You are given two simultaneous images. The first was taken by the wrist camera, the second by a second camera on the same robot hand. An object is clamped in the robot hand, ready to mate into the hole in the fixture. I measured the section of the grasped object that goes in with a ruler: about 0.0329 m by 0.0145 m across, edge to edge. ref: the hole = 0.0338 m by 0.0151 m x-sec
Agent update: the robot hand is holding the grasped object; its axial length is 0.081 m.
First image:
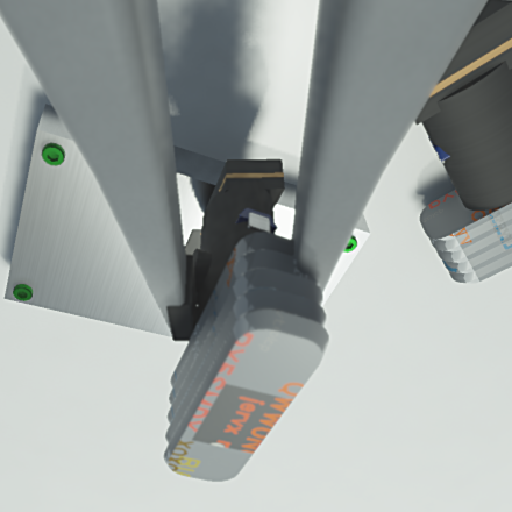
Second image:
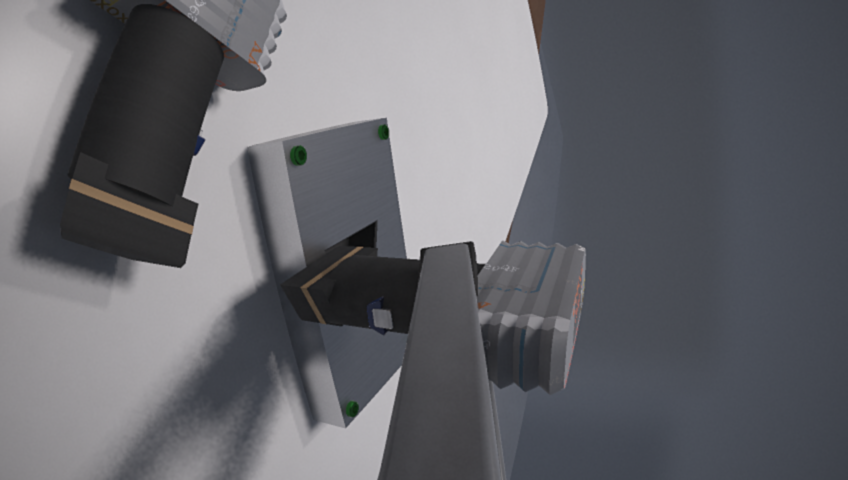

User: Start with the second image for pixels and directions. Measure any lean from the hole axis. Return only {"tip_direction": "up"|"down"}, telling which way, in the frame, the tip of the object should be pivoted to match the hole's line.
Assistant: {"tip_direction": "down"}

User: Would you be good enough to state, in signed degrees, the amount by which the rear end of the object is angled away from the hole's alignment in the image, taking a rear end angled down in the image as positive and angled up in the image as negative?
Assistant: +2°

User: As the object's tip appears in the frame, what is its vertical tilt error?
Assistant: Tip tilted up

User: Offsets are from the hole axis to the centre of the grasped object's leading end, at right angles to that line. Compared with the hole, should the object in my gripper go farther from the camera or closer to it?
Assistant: It should go farther from the camera.

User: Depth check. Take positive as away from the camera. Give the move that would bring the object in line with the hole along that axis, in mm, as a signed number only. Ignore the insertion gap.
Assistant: +25.6

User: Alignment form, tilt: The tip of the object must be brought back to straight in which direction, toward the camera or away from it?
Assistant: The tip must be brought back 4° away from the camera.

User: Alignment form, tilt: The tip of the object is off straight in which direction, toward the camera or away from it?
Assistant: The tip is off straight by 4° toward the camera.

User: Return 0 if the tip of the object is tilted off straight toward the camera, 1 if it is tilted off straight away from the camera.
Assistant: 0

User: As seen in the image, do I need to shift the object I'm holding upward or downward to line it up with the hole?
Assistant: upward
